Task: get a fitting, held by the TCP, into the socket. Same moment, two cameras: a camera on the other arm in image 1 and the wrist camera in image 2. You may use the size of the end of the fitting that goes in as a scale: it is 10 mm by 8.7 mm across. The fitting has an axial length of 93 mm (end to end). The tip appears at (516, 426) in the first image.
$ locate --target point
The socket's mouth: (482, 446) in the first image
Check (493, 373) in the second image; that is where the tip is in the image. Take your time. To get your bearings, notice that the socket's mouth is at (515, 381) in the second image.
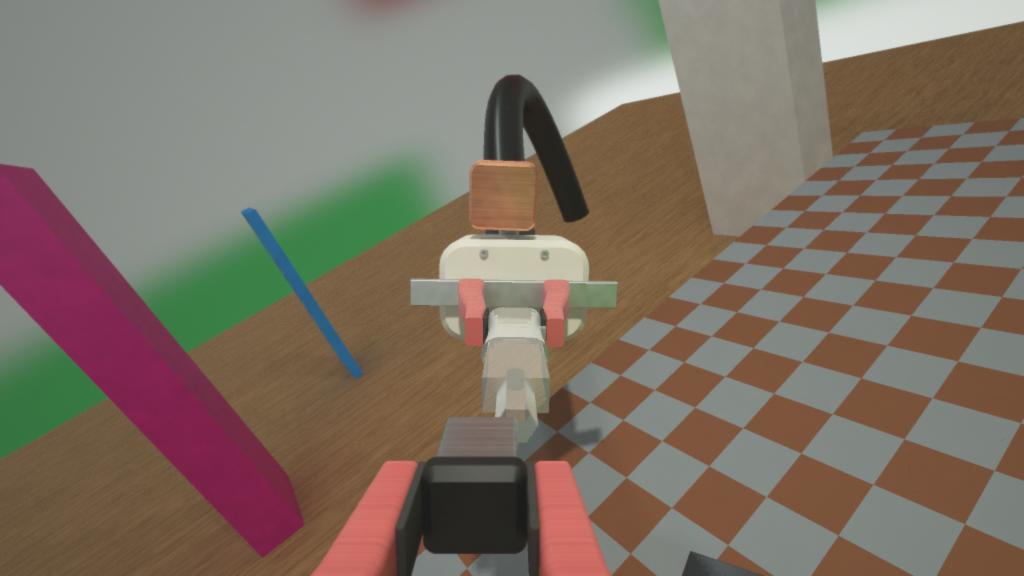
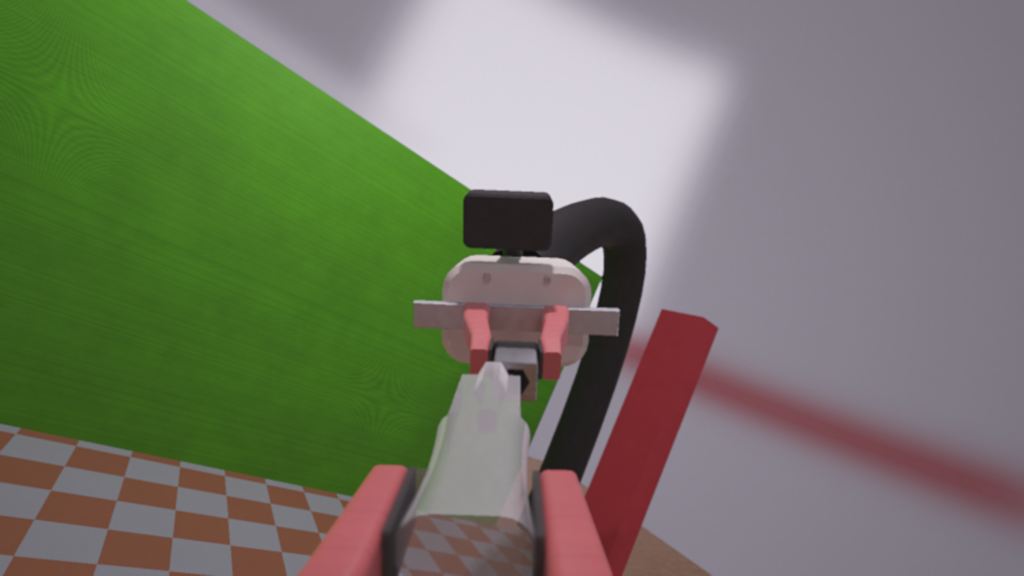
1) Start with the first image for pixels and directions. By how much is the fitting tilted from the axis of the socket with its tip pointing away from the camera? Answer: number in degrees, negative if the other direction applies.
1.4

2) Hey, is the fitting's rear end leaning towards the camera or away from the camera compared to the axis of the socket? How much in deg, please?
1.4° towards

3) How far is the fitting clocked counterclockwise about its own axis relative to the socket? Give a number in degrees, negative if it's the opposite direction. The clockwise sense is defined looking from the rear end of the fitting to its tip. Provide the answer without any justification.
0.8

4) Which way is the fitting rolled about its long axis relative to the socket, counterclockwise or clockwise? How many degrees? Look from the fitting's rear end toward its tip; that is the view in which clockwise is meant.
0.8° counterclockwise

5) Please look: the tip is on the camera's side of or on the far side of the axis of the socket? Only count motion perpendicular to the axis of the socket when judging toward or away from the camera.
Camera's side

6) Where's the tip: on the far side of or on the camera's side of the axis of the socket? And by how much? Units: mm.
4 mm to the camera's side
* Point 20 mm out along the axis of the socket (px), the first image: (486, 409)
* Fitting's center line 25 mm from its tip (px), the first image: (515, 384)
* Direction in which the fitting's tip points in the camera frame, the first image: [0.00, 0.19, -0.98]
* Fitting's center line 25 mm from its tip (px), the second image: (489, 399)
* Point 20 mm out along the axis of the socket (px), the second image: (514, 403)
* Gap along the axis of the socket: 3 mm
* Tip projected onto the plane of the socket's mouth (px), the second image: (493, 371)
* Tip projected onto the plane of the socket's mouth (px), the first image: (516, 431)

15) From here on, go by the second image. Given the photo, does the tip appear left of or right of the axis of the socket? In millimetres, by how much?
8 mm left

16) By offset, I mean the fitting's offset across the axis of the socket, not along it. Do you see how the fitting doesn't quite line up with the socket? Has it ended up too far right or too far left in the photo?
It's ended up too far left.
